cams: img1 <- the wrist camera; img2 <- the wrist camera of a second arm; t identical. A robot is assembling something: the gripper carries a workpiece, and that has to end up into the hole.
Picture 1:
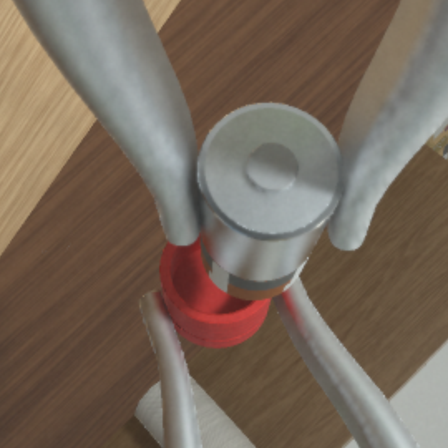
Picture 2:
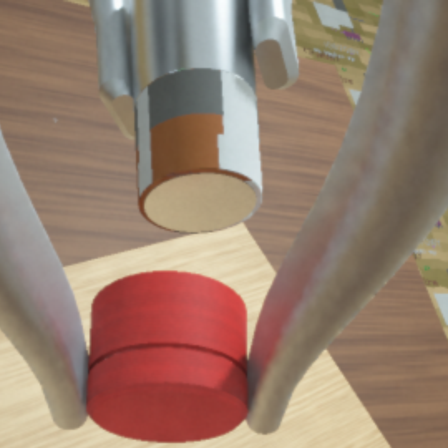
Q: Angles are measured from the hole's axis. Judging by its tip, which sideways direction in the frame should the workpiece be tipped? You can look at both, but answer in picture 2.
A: Left
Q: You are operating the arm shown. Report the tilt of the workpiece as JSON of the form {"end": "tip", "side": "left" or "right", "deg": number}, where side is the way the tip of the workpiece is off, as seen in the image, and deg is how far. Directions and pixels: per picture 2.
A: {"end": "tip", "side": "right", "deg": 3}
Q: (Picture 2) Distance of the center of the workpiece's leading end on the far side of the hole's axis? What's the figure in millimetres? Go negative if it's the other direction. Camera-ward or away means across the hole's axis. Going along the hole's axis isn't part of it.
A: -7
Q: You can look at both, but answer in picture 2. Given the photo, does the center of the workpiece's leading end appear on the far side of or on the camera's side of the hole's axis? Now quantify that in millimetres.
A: 7 mm to the camera's side
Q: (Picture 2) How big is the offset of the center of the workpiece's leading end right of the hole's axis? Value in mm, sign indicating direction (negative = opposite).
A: 6
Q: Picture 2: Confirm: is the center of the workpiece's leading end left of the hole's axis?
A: no
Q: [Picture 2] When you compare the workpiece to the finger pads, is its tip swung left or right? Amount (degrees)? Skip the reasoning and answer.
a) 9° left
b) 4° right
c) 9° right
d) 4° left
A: d
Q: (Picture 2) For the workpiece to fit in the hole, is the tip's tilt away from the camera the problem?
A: Yes
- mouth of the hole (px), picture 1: [218, 268]
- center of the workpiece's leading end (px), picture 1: [253, 249]
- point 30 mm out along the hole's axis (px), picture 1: [221, 216]
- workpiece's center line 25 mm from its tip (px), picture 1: [260, 216]
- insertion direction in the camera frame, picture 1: [-0.09, 0.36, 0.93]
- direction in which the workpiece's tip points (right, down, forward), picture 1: [-0.08, 0.21, 0.97]
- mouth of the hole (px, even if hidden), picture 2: [169, 312]
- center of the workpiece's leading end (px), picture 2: [200, 205]
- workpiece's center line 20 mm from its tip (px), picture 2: [195, 114]
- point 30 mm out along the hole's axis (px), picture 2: [171, 189]
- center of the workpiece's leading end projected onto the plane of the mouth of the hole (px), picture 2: [199, 296]
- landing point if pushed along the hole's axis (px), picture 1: [247, 282]
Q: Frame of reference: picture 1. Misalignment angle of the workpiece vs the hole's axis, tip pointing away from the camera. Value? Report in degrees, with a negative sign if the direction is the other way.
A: 9
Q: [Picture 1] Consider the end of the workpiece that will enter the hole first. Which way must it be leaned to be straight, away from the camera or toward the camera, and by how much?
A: Toward the camera, 9°
